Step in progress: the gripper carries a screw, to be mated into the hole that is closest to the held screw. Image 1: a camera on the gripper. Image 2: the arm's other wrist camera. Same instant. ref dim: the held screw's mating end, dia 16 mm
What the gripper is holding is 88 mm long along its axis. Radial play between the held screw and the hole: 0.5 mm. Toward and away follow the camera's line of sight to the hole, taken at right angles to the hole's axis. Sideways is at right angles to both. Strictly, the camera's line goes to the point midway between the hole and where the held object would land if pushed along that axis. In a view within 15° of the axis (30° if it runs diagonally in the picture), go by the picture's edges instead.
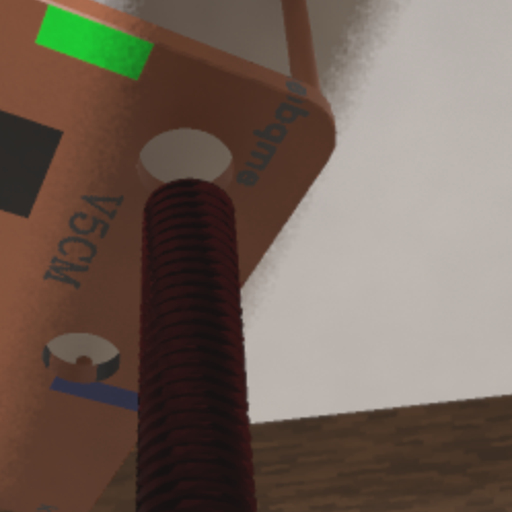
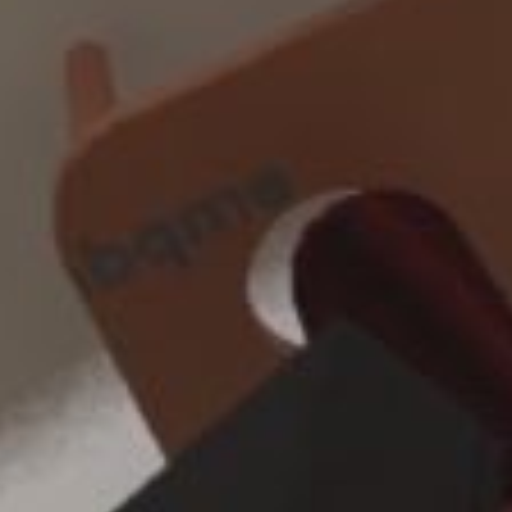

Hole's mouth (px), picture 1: (185, 168)
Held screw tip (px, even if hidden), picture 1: (188, 211)
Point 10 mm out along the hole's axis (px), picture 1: (185, 205)
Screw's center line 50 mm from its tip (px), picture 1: (194, 459)
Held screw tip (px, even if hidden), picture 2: (379, 272)
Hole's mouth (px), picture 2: (344, 280)
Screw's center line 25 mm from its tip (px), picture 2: (428, 376)
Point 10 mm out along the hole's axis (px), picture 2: (360, 319)
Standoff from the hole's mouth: 7.2 mm
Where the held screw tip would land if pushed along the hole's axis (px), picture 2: (366, 246)
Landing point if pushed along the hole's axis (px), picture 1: (189, 184)
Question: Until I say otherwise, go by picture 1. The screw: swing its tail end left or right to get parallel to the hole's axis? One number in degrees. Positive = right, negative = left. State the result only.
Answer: -1
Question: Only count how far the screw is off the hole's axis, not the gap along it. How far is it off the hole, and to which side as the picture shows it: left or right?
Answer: 0.6 mm to the right
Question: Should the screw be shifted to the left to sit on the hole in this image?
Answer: Yes
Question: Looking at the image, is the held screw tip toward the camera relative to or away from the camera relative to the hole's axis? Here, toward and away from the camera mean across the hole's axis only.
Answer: Away
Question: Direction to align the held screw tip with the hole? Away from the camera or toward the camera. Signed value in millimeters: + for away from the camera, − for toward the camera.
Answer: -3.7
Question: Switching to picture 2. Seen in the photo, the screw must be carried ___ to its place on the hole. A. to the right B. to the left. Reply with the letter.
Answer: B
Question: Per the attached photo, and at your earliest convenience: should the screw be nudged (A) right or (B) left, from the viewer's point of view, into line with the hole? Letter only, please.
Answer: B
